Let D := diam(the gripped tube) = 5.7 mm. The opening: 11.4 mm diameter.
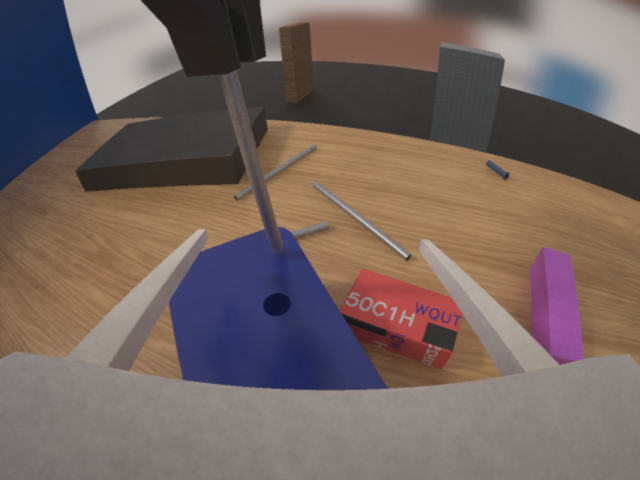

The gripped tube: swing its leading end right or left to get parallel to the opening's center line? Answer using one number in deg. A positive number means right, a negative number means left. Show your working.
Leading end at x=278, y=249
50 mm back along its center line: x=249, y=153
If it were straight, that would be at x=259, y=151
The difference has a component of 10.3 px left
At about 2.82 px/mm, that's 10.3 / 2.82 = 3.7 mm
Its tail end leans asin(3.7 / 50) = 4° that way, so its leading end points right
Final answer: -4

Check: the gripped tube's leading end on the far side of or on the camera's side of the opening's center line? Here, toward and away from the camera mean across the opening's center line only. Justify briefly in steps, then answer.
Leading end at x=278, y=249, opening at x=276, y=304
Gap along the axis ≈ 3.1 mm
Pushed straight in, it lands at x=278, y=254
Its miss has a component of 48.1 px away from the camera
Scale that way ≈ 1.77 px/mm
Offset = 48.1 / 1.77 = 27.2 mm
Final answer: Far side

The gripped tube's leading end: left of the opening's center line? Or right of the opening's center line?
Right

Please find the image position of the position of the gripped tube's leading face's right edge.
x=284, y=248

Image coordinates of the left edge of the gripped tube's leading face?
x=272, y=251

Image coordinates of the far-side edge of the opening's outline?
x=274, y=293

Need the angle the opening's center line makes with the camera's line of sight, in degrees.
36 deg

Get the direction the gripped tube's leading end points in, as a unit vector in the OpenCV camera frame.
[0.13, 0.69, 0.71]
